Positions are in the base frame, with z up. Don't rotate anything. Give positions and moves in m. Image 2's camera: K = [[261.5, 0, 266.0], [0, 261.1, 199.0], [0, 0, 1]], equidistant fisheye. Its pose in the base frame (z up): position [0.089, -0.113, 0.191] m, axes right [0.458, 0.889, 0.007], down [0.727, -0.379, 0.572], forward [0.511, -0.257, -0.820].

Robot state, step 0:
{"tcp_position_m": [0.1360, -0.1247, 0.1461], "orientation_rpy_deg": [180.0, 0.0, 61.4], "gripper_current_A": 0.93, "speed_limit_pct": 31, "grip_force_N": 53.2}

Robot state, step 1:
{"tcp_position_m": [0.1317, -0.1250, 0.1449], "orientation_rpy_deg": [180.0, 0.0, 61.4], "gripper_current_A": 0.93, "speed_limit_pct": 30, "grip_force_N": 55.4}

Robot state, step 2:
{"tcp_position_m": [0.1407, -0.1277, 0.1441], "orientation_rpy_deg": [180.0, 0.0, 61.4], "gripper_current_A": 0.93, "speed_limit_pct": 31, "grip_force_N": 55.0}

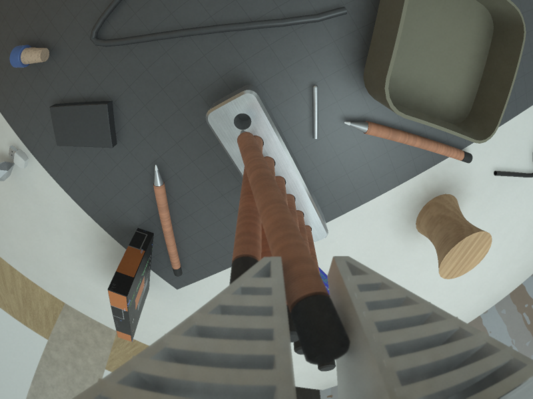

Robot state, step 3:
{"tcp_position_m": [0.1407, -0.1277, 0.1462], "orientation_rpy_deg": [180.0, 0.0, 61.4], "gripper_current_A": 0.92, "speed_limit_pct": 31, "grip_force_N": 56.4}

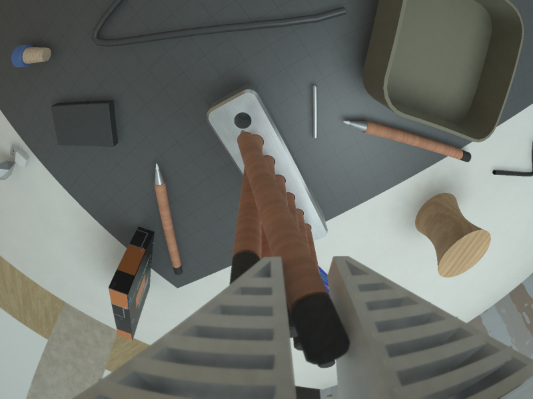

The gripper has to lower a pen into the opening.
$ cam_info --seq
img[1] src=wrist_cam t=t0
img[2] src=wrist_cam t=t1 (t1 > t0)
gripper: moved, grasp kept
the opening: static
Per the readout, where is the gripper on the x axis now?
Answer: 0.1407 m
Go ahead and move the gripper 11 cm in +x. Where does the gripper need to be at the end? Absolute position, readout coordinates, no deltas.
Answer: [0.2507, -0.1277, 0.1462]
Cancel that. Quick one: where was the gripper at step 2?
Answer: [0.1407, -0.1277, 0.1441]
